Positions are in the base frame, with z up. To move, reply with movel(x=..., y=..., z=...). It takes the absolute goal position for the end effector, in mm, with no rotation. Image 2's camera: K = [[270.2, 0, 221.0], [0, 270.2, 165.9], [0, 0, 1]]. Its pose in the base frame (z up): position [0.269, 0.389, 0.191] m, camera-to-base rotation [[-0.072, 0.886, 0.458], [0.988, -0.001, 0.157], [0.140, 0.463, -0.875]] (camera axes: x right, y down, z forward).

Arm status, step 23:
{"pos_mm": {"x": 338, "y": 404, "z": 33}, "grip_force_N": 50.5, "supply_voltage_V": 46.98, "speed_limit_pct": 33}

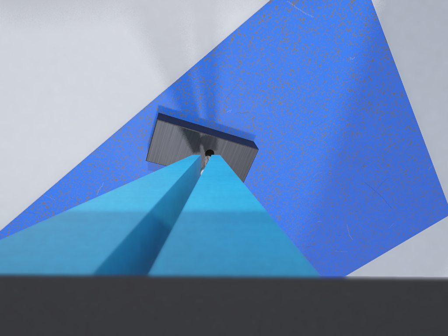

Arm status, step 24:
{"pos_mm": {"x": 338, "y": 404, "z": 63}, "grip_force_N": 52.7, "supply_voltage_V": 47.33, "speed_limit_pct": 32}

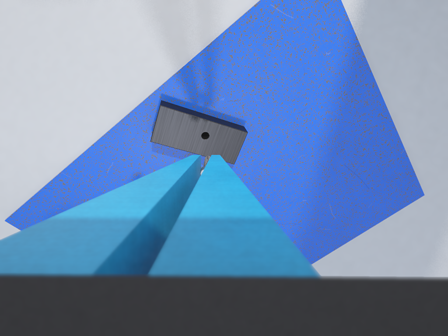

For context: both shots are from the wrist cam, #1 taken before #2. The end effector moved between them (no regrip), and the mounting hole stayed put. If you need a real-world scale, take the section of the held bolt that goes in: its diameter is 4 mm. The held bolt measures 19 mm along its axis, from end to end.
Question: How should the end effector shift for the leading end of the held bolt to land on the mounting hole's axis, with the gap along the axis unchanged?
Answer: movel(x=338, y=406, z=63)

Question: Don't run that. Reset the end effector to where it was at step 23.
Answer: movel(x=338, y=404, z=33)

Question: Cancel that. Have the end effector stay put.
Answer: movel(x=338, y=404, z=63)
